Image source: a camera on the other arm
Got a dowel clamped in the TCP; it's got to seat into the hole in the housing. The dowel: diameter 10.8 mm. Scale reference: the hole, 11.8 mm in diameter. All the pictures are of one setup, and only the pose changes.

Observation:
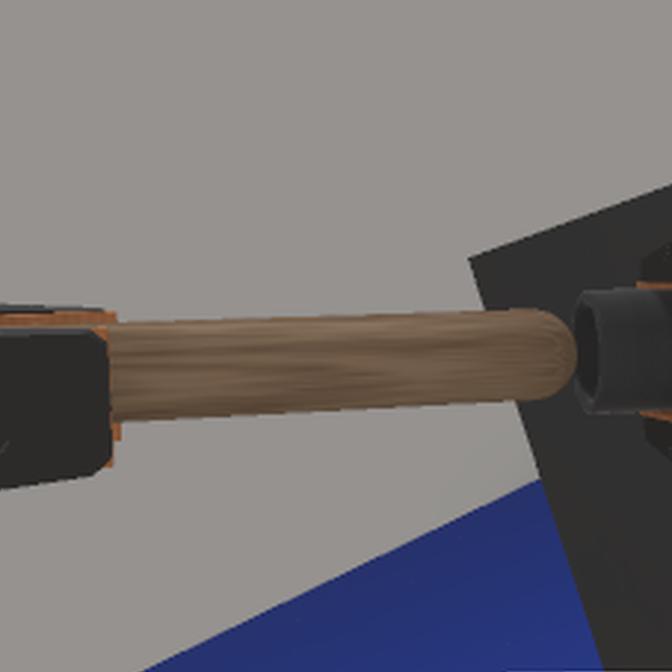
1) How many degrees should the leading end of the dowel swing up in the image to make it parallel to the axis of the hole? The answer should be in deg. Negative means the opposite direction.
0
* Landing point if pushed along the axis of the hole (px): (585, 352)

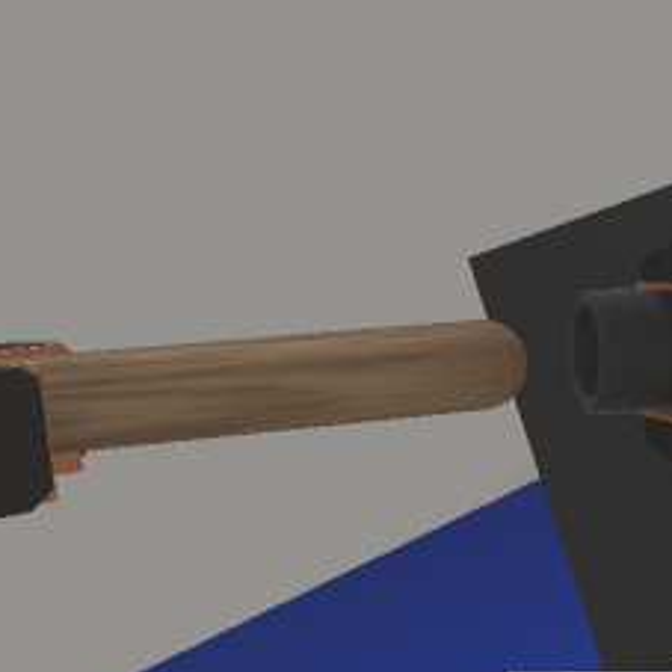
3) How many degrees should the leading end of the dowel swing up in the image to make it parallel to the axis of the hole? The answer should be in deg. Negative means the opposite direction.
-3
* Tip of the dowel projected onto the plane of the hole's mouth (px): (580, 358)

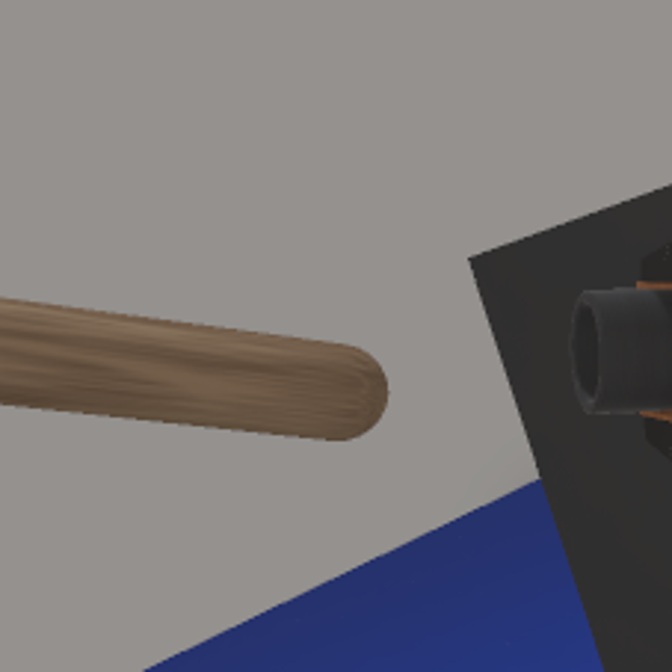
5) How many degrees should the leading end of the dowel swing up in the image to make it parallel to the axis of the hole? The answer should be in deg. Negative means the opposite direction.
+10
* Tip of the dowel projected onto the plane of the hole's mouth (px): (592, 387)

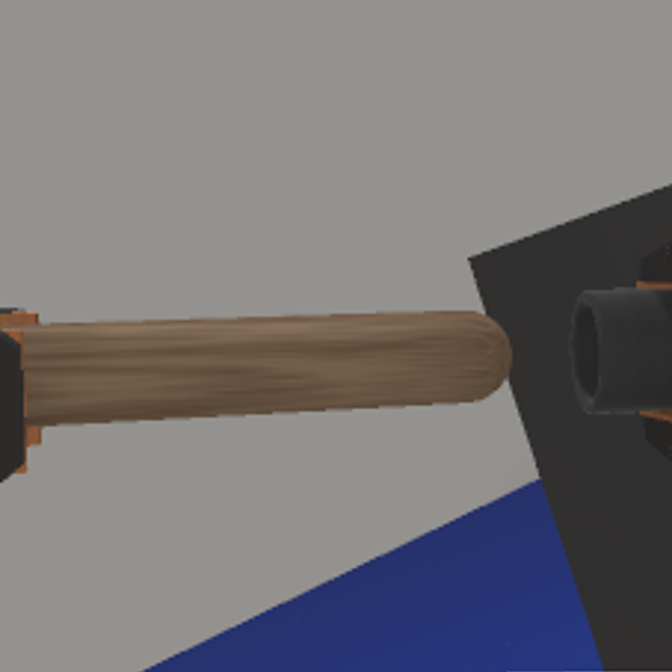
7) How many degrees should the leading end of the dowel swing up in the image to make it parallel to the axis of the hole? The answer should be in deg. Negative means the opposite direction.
0
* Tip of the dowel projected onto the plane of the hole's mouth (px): (585, 351)
